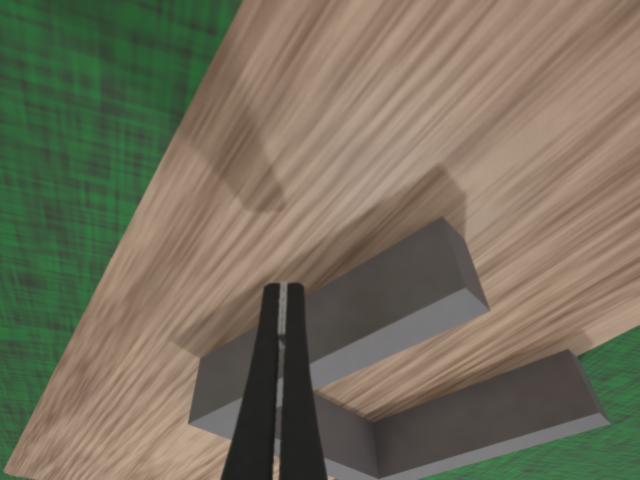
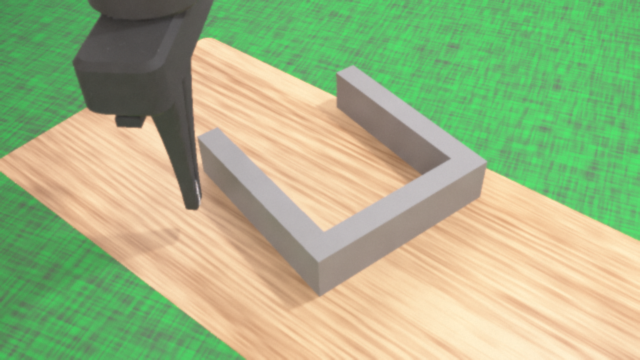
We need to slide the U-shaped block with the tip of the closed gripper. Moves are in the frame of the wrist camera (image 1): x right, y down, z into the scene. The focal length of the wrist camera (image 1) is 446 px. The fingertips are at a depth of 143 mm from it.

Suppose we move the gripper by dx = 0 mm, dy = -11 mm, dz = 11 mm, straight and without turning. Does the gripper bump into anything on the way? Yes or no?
No
